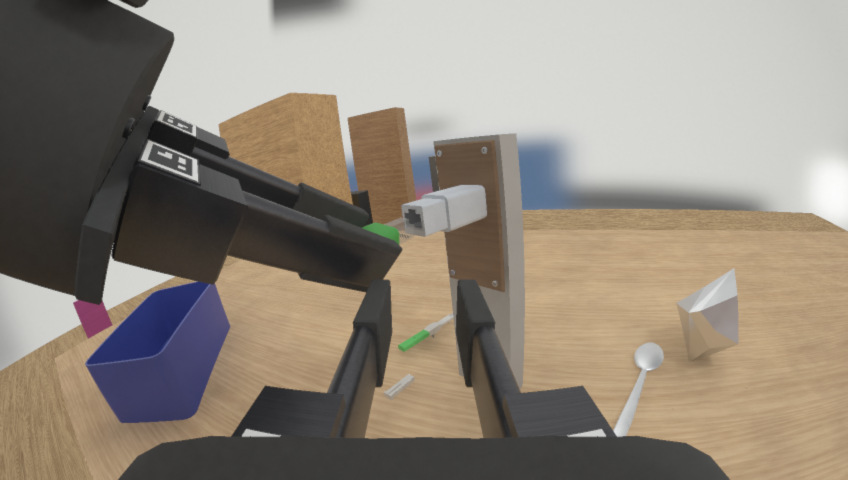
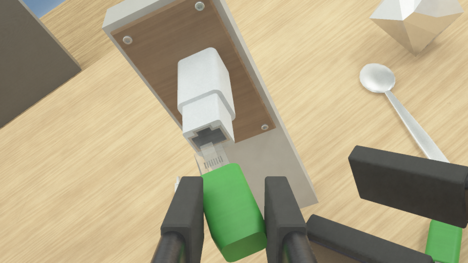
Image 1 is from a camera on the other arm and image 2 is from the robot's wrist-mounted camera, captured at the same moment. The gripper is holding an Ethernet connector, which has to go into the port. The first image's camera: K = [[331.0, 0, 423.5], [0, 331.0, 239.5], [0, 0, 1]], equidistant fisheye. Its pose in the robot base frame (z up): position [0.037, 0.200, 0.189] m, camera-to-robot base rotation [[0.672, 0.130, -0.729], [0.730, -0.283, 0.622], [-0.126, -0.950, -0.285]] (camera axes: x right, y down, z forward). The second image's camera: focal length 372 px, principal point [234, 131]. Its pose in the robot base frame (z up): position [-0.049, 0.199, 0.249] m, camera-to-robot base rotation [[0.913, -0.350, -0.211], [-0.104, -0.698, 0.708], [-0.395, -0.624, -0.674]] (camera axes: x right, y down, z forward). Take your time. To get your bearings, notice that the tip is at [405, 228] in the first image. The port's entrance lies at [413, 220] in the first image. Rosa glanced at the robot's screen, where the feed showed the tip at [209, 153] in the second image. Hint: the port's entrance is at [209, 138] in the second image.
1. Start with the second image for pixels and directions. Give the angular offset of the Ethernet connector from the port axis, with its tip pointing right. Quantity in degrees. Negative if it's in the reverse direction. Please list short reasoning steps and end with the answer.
Tip at [209, 153]
30 mm back along its center line: [231, 210]
If it were straight, that would be at [214, 218]
The difference has a component of 17.1 px right
At about 2.95 px/mm, that's 17.1 / 2.95 = 5.8 mm
Its rear end leans asin(5.8 / 30) = 11° that way, so its tip points left
Final answer: -11
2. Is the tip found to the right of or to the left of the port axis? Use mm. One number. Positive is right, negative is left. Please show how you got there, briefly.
Tip at [209, 153], port at [209, 138]
Gap along the axis ≈ 4.3 mm
Pushed straight in, it lands at [209, 145]
Its miss has a component of 0.7 px left
Scale that way ≈ 2.49 px/mm
Offset = 0.7 / 2.49 = 0.3 mm
Final answer: -0.3
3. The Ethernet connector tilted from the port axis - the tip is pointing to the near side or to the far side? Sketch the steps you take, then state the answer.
Tip at [209, 153]
30 mm back along its center line: [231, 210]
If it were straight, that would be at [214, 218]
The difference has a component of 4.5 px to the near side
At about 1.64 px/mm, that's 4.5 / 1.64 = 2.7 mm
Its rear end leans asin(2.7 / 30) = 5° that way, so its tip points to the far side
Final answer: far side
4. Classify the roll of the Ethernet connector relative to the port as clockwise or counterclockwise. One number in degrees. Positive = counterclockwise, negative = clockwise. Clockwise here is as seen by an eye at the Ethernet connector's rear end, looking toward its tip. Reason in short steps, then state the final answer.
Across its tip, its midline runs from [196, 158] to [223, 147]
Matched to the port, that would run from [197, 160] to [222, 146]
So it's rolled about 10° clockwise
Final answer: -10
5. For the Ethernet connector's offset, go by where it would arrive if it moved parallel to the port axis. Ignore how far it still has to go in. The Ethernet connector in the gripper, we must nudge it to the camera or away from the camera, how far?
To the camera, 3.7 mm.
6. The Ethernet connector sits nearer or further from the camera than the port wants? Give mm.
Further, 3.7 mm.
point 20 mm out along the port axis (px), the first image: [381, 230]
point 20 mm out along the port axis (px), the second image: [212, 178]
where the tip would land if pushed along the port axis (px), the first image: [411, 226]
